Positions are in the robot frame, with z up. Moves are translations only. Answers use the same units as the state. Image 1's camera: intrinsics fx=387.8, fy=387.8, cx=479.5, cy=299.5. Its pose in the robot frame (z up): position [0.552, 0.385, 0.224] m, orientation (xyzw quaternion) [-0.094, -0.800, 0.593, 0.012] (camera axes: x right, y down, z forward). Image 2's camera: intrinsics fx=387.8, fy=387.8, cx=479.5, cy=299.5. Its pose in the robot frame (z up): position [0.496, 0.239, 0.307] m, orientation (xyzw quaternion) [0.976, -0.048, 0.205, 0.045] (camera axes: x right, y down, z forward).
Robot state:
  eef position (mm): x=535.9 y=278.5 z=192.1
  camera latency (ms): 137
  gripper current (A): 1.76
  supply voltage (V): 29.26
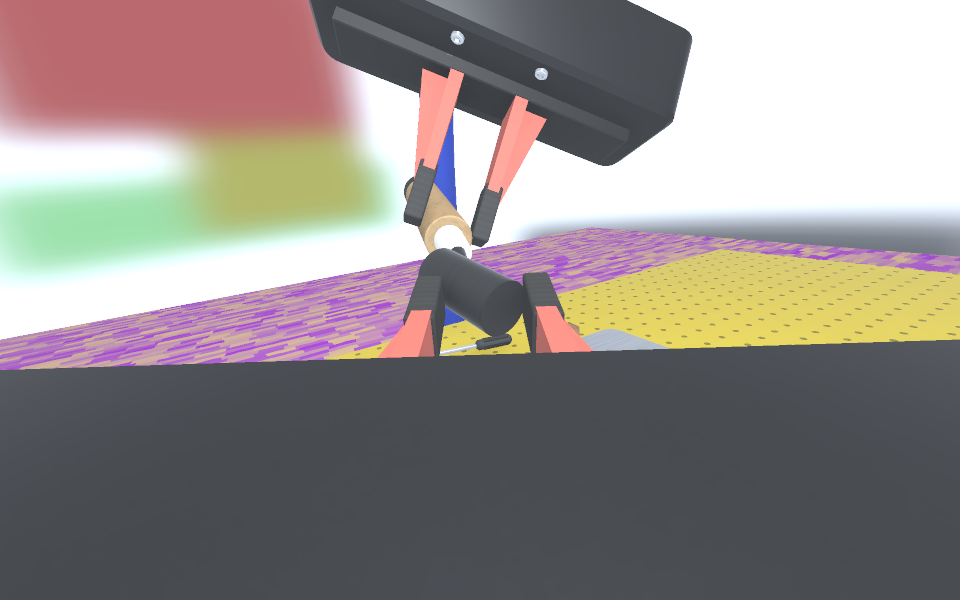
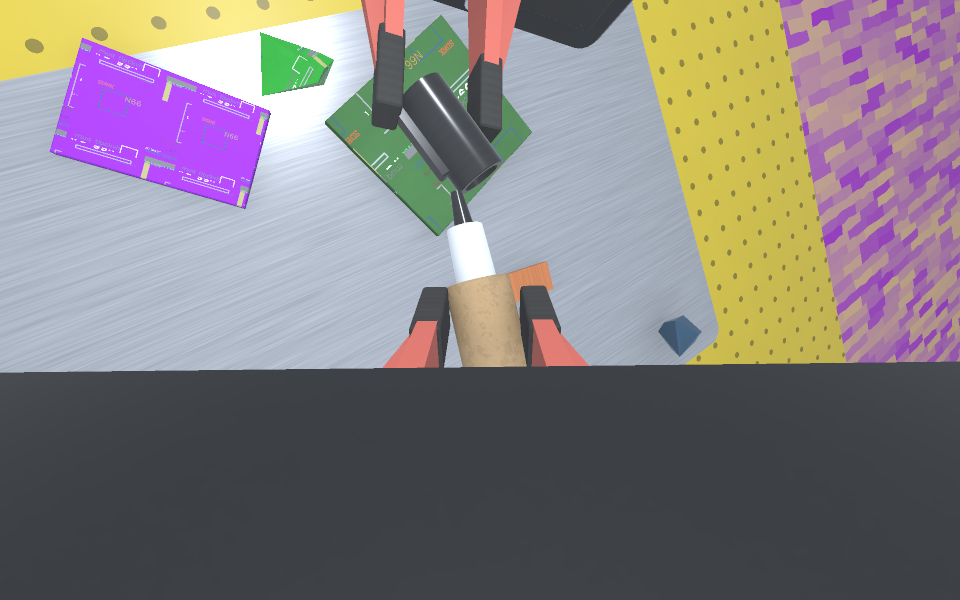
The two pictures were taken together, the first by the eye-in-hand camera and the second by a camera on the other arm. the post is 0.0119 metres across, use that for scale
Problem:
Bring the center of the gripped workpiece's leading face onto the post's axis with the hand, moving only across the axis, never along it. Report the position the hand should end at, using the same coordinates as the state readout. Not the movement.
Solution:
x=527.0 y=277.7 z=191.8
